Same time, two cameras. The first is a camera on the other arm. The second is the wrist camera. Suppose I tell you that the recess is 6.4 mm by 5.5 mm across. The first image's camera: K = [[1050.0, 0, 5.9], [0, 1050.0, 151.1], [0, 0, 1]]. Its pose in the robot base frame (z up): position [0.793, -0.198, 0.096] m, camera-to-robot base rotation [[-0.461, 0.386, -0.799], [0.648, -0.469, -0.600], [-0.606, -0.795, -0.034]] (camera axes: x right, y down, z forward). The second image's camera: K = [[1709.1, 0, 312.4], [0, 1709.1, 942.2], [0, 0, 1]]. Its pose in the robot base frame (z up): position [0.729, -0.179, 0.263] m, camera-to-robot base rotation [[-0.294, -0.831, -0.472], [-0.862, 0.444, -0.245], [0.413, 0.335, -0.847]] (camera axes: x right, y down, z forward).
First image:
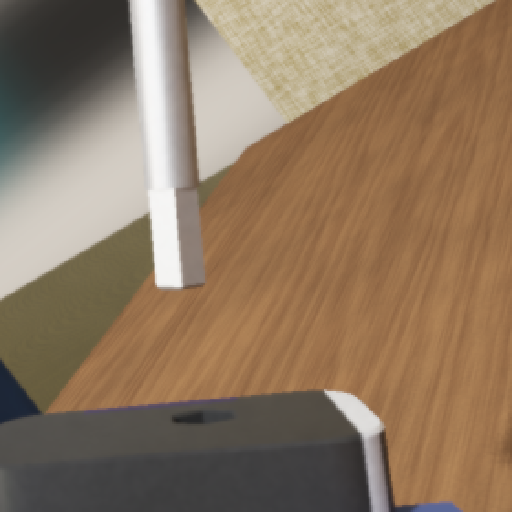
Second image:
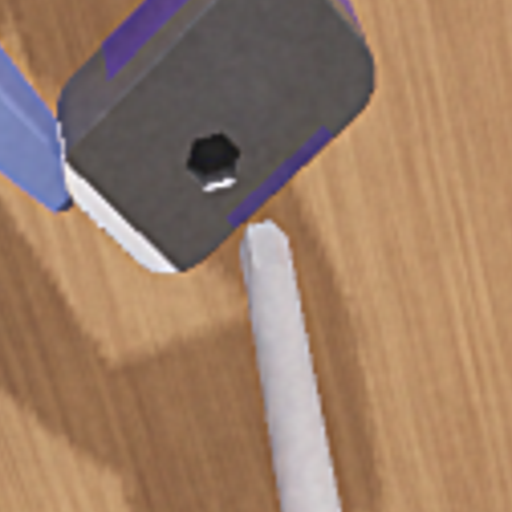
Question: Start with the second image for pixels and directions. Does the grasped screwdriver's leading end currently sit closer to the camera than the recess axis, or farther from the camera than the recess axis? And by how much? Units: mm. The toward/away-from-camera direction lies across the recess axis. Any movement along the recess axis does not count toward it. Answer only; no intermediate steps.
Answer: Farther, 4.7 mm

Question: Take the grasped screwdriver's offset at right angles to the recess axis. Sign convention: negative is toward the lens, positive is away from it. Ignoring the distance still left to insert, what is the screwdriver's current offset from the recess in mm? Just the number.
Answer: 4.7

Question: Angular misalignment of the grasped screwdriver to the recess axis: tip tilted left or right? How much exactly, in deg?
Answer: Right, 2.5 degrees

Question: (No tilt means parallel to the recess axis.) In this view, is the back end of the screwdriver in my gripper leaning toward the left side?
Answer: Yes

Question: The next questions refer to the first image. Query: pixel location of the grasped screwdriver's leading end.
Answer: (180, 286)

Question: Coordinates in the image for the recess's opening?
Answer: (203, 416)

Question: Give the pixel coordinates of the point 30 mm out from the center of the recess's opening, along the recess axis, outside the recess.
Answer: (165, 103)

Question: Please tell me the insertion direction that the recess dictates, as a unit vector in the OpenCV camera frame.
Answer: [0.11, 0.99, -0.05]

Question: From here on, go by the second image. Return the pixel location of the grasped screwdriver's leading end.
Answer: (263, 242)

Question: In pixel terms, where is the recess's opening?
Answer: (213, 161)

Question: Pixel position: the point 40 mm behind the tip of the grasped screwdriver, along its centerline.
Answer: (299, 445)

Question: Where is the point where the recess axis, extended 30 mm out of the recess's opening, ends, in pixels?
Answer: (246, 294)

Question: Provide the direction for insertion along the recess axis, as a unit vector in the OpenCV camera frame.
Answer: [-0.15, -0.75, 0.64]

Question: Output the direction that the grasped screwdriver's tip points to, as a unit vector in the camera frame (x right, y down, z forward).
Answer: [-0.11, -0.76, 0.64]

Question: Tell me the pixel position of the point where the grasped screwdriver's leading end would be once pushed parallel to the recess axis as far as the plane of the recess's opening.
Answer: (249, 192)

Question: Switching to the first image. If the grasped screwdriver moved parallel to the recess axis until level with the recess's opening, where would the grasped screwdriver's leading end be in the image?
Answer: (195, 404)

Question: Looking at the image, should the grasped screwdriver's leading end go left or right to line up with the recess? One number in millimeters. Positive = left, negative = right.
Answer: -0.7

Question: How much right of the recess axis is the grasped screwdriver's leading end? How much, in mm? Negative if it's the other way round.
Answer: -0.7
